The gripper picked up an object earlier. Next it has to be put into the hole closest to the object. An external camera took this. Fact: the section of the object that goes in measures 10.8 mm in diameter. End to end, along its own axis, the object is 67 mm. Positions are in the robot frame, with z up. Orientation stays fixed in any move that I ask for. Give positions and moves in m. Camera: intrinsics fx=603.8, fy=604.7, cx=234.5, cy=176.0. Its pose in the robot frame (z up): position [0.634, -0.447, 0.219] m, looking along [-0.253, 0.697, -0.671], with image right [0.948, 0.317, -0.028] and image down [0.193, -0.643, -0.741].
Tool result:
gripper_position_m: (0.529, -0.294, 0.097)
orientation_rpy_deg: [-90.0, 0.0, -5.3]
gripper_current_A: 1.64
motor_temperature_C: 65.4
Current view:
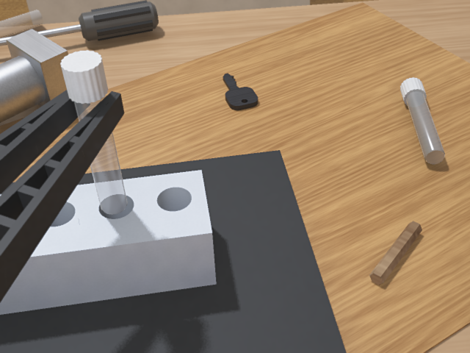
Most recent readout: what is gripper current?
1.64 A
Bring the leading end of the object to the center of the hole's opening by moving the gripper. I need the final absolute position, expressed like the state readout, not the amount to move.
(0.529, -0.293, 0.096)
